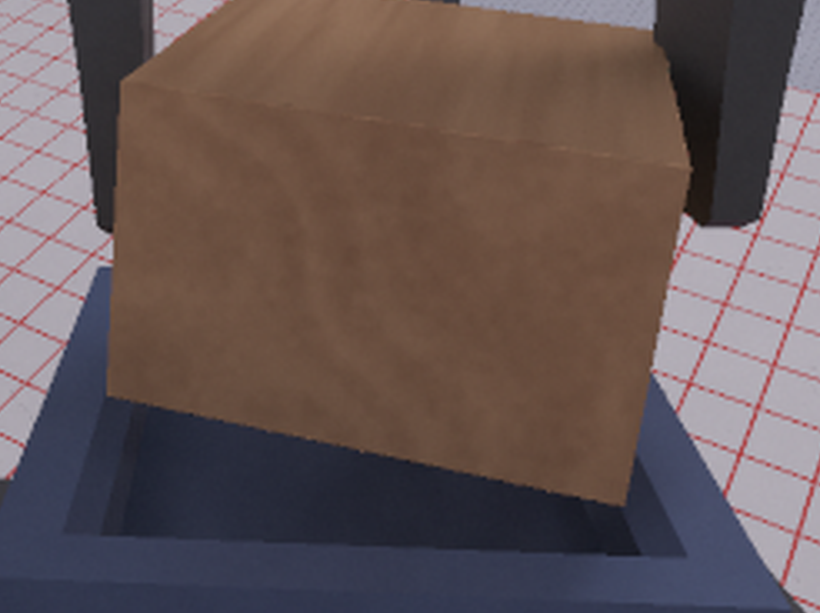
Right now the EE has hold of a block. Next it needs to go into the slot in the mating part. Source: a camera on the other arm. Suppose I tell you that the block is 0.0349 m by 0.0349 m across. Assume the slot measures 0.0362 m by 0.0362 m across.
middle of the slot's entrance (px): [358, 394]
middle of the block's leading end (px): [392, 331]
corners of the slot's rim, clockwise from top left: [157, 295], [543, 307], [648, 538], [97, 517]
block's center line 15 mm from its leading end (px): [414, 154]
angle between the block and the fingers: 6 degrees
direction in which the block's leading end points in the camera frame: [-0.07, 0.95, 0.31]
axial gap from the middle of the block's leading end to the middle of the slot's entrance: 5.3 mm
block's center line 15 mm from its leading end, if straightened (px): [401, 151]
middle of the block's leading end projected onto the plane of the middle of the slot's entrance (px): [389, 392]
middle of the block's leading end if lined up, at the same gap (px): [360, 334]
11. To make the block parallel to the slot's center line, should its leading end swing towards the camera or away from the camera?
towards
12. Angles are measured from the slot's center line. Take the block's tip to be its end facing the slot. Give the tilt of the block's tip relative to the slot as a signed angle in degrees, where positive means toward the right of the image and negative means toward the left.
-4°
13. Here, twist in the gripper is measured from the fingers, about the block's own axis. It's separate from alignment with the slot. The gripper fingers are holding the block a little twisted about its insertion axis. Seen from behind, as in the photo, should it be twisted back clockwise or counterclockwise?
Counterclockwise
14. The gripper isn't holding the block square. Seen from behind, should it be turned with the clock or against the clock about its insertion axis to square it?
It should be turned against the clock.
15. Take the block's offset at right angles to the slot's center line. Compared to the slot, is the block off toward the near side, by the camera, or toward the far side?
Toward the far side, 0.8 mm.
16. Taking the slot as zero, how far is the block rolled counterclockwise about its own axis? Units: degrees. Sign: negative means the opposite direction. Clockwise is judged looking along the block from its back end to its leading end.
-12
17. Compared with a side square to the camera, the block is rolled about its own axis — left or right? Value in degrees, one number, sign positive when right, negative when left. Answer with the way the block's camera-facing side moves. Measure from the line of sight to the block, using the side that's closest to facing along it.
-5
